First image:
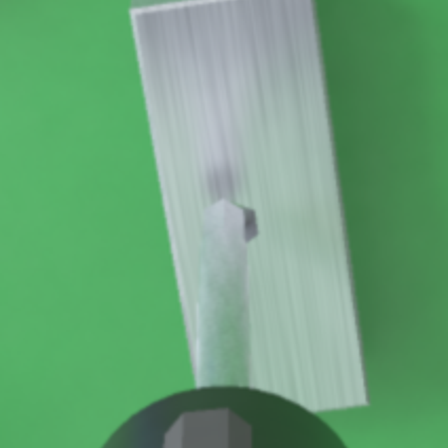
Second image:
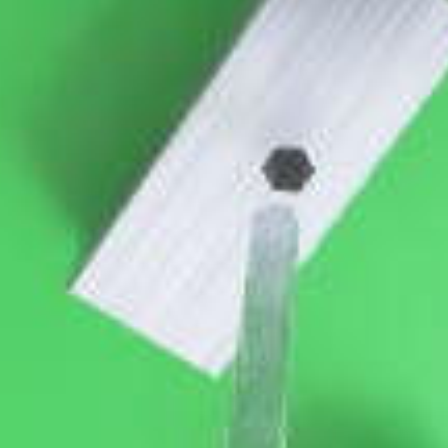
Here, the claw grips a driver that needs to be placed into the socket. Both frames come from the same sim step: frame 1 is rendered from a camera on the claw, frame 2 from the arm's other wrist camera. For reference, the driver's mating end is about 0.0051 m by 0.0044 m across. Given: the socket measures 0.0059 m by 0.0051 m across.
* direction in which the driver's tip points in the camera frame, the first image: [0.00, -0.41, 0.91]
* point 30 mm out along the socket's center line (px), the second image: (276,296)
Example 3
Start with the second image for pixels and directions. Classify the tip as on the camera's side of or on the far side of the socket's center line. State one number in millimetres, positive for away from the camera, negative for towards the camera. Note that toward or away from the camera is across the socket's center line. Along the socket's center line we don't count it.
3.1
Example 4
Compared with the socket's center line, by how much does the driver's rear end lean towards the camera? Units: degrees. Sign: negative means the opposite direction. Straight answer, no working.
0.0
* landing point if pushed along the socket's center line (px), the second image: (279,196)
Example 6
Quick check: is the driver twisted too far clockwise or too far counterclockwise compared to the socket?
clockwise
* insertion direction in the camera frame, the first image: [0.00, -0.41, 0.91]
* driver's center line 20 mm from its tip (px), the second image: (267,308)
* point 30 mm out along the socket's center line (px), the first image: (237,322)
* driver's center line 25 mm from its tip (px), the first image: (223,301)
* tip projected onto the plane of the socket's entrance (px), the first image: (223,201)
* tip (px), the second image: (276,221)
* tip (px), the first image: (223,219)
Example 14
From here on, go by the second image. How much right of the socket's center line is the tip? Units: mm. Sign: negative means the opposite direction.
-0.7
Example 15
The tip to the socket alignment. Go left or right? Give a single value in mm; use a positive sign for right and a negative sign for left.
0.7
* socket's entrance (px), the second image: (288,169)
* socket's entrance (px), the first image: (235,225)
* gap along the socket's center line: 6.5 mm
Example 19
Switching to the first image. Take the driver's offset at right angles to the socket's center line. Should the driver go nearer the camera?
No
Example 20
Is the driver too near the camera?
Yes
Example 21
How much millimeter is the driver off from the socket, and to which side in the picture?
1.3 mm to the left
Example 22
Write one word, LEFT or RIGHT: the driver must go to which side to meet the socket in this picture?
RIGHT
